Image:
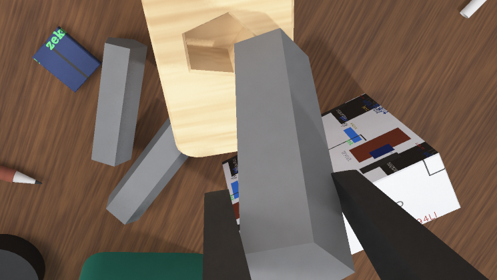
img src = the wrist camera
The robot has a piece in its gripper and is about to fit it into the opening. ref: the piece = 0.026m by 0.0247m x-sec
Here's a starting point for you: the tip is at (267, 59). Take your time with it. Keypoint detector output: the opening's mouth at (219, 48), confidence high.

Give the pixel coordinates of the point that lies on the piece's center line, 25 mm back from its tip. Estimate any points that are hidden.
(273, 111)
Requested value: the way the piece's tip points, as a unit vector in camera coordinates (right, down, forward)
[0.07, -0.68, 0.73]
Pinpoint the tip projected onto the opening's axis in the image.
(222, 60)
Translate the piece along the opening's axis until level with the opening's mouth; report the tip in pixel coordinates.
(263, 47)
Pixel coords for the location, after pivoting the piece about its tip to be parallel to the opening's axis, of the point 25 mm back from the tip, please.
(286, 109)
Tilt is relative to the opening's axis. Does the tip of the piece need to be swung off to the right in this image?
No.
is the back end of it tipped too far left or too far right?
left
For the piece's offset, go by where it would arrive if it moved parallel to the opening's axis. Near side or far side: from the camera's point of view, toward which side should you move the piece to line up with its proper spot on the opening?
Near side
